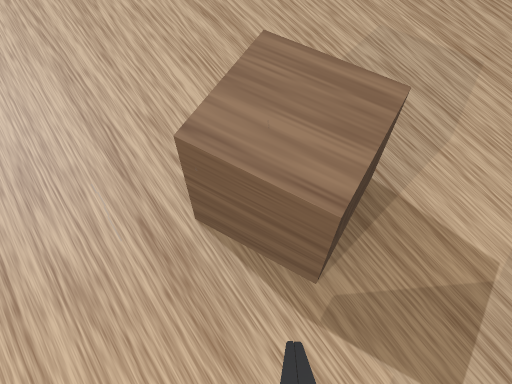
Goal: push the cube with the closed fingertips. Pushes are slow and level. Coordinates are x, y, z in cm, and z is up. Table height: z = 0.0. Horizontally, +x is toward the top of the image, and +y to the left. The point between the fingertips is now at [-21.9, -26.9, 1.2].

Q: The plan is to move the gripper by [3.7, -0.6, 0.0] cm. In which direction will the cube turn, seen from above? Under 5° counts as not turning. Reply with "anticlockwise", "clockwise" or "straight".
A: anticlockwise

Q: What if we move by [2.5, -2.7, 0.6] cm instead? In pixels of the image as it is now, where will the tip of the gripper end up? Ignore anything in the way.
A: [383, 255]
